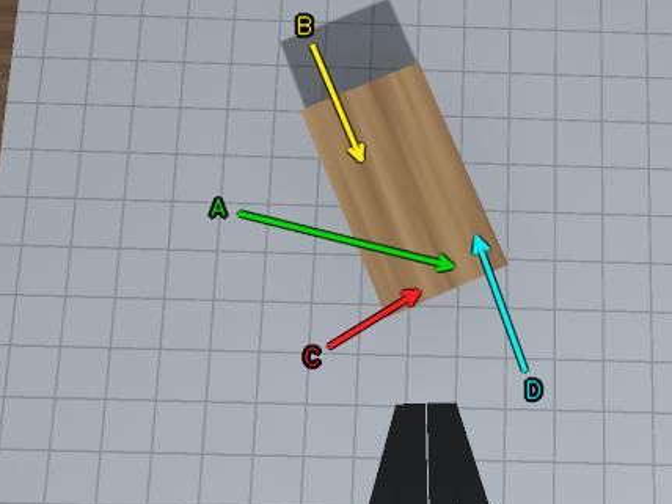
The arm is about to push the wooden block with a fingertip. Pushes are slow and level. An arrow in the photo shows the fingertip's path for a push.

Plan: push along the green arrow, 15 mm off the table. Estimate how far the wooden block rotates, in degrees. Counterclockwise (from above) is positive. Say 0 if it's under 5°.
34
